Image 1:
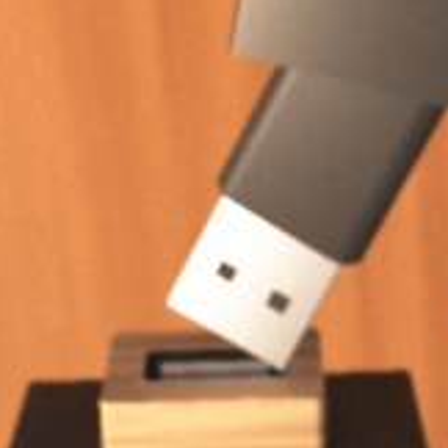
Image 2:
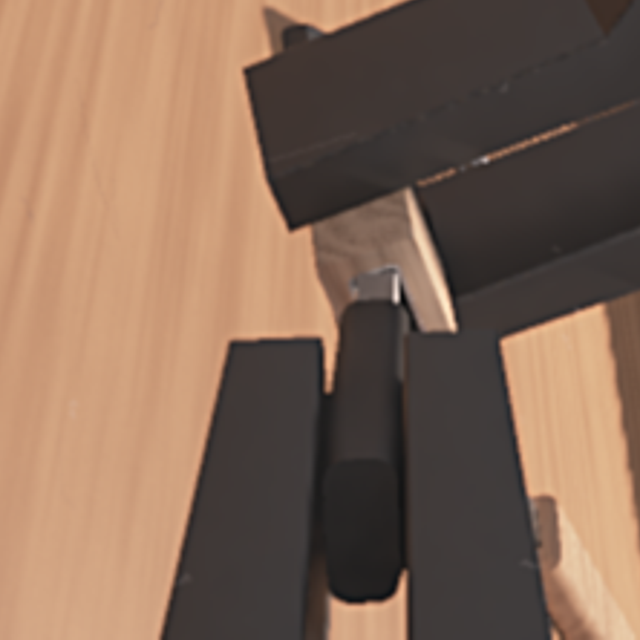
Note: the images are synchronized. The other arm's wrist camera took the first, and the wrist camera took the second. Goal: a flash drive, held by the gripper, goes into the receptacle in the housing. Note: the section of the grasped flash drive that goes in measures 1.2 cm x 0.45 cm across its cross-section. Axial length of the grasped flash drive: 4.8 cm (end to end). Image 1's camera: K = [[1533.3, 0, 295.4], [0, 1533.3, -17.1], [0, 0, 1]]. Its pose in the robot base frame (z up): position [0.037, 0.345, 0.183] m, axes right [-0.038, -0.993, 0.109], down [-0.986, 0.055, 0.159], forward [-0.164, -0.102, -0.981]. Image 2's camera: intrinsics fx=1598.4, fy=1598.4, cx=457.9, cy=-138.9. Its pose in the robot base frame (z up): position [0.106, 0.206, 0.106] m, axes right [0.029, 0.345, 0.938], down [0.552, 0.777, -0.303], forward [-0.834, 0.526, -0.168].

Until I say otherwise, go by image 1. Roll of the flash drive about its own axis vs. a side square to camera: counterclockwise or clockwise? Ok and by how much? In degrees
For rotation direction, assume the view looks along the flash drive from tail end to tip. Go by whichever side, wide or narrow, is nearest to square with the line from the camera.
3° clockwise
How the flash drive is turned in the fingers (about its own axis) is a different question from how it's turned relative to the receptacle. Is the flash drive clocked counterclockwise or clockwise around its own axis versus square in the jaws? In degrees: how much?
0°
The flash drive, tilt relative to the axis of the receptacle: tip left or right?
left
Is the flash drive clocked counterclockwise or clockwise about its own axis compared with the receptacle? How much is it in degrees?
16° clockwise
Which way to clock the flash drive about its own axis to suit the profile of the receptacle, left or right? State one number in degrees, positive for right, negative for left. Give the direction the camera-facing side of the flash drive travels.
16
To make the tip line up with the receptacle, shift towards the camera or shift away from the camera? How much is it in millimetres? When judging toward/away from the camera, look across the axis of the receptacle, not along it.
1.0 mm towards
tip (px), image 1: x=231, y=328
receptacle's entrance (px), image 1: x=214, y=363
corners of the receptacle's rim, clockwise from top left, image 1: x=145, y=350, x=284, y=346, x=285, y=377, x=141, y=382
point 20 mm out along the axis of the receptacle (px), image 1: x=205, y=160
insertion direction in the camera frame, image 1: [0.02, 0.95, 0.30]
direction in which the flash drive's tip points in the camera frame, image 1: [-0.44, 0.86, 0.26]
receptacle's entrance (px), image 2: x=388, y=310
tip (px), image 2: x=379, y=323
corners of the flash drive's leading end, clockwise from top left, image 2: x=357, y=272, x=397, y=270, x=400, y=374, x=360, y=375
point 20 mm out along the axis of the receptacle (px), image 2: x=413, y=452
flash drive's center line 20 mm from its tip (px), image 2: x=373, y=395
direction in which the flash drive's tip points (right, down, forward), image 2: [-0.02, -0.07, 1.00]
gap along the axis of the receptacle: 2.9 mm
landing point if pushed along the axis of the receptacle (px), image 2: x=375, y=304
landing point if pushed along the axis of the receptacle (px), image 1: x=232, y=357
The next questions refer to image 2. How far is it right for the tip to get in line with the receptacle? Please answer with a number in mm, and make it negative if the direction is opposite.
1.3
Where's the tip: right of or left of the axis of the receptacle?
left
